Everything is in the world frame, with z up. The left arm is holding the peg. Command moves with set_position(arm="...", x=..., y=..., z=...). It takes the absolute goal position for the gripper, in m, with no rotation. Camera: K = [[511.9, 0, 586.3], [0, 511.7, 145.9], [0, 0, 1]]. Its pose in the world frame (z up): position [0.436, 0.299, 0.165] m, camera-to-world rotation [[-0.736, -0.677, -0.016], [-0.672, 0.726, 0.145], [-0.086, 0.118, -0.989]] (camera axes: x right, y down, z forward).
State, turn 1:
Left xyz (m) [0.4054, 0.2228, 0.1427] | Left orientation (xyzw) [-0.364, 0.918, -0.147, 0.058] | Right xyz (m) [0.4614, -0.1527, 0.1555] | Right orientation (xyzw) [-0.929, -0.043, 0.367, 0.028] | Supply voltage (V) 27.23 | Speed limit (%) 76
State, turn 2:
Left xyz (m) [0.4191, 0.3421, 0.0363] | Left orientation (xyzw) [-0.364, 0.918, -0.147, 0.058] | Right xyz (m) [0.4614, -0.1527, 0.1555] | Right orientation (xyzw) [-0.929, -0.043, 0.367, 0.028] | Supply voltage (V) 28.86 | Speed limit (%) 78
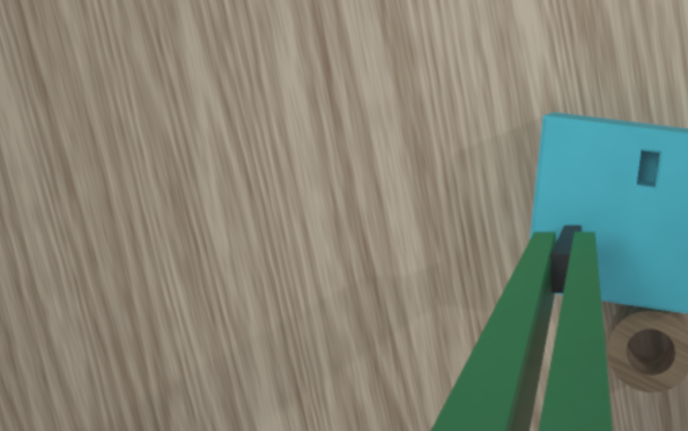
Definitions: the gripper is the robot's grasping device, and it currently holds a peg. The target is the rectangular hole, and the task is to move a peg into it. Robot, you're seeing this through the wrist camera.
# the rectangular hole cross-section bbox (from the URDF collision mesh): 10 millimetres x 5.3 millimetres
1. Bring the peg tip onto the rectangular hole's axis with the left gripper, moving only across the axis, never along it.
set_position(arm="left", x=0.4179, y=0.3119, z=0.0363)
